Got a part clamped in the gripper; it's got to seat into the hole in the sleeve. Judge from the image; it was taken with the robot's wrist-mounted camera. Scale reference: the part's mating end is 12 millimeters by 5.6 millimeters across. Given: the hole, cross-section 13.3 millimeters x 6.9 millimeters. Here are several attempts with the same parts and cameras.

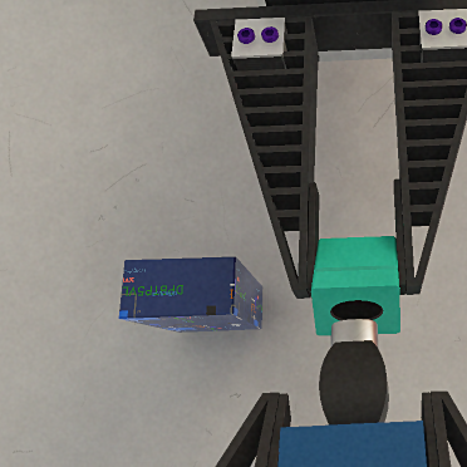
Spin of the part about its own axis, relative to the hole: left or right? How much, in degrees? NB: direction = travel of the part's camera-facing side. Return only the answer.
Left, 1.8°
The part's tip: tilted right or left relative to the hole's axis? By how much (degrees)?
Left, 2.3°
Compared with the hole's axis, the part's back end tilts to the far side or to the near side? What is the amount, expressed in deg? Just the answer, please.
Far side, 21.1°
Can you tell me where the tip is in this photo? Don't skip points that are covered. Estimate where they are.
(354, 323)
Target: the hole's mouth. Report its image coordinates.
(356, 311)

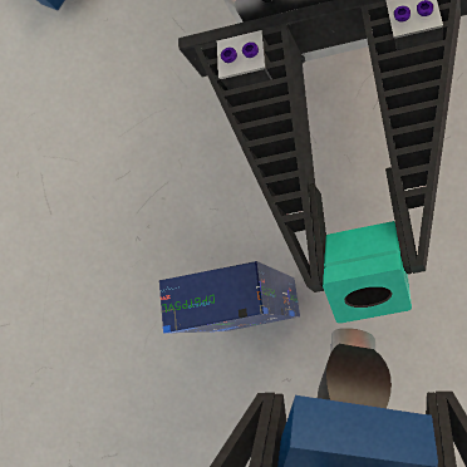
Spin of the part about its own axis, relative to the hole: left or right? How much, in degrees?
Right, 28.6°
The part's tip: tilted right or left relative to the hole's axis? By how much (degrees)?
0.0°
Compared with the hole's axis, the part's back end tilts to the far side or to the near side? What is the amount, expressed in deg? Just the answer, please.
0.0°
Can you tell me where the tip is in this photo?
(353, 335)
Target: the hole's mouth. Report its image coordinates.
(368, 297)

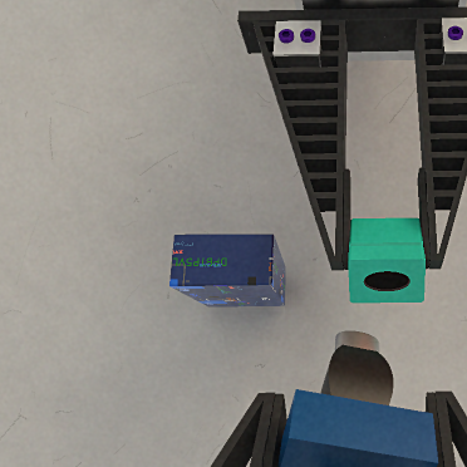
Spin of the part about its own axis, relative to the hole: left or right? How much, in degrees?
Right, 15.4°
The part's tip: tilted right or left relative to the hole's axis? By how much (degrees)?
0.0°
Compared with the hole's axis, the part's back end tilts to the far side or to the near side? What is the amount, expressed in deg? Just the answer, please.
0.0°
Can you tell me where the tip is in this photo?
(357, 338)
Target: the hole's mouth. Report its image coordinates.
(386, 281)

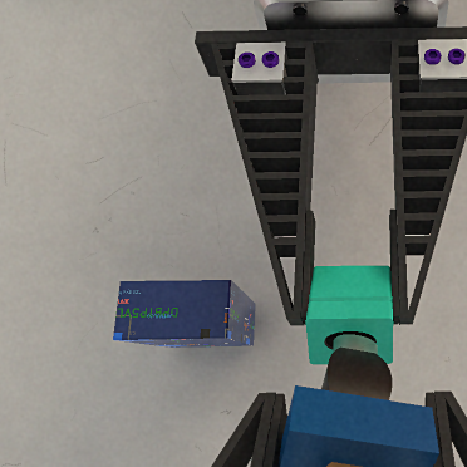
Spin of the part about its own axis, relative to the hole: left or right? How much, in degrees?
Right, 14.4°
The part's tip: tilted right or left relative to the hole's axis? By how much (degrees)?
Left, 1.1°
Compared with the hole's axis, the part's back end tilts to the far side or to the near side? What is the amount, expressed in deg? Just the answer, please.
Near side, 4.3°
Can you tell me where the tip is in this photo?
(355, 342)
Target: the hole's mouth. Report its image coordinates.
(350, 342)

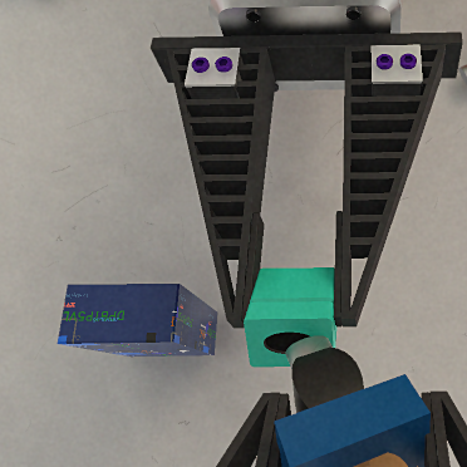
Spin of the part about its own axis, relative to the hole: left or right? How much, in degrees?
0.0°
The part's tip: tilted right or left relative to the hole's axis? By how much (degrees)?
Left, 23.5°
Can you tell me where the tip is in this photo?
(306, 345)
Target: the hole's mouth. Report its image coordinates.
(289, 343)

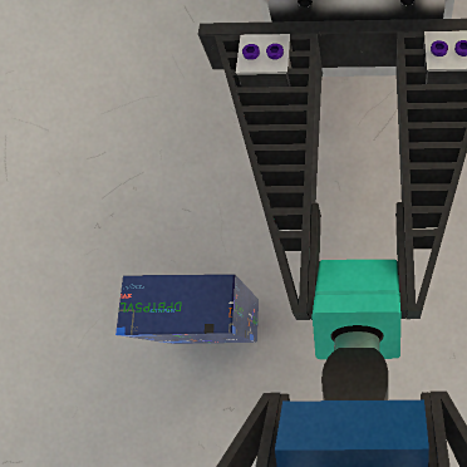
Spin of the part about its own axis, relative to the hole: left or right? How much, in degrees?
0.0°
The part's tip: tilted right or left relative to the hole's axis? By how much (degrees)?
0.0°
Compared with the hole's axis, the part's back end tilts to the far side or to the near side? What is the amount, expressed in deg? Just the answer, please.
0.0°
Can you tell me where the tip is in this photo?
(357, 338)
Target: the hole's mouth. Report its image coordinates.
(357, 336)

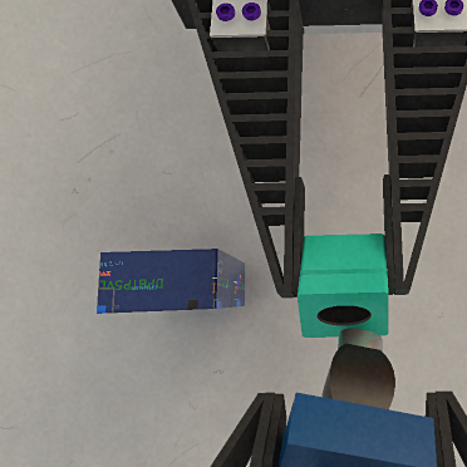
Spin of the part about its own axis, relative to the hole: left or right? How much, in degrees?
Right, 14.9°
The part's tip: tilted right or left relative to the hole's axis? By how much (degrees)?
Right, 3.2°
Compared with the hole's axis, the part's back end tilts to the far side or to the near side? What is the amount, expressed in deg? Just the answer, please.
Near side, 3.0°
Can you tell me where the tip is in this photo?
(361, 336)
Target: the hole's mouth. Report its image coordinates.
(344, 315)

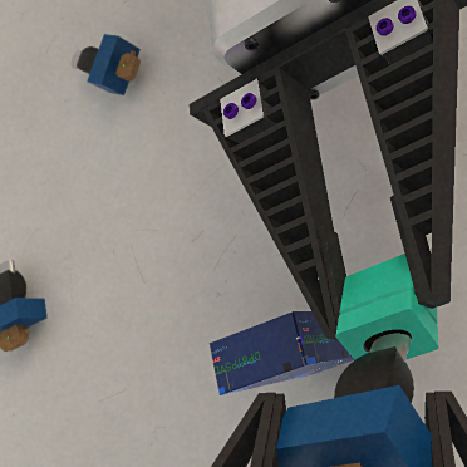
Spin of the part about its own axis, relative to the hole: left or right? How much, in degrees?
Left, 1.6°
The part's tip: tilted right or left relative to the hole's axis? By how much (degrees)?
Right, 12.7°
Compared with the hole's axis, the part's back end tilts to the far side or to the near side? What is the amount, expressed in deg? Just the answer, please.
Near side, 4.5°
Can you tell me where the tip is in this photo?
(391, 342)
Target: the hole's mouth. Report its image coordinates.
(387, 341)
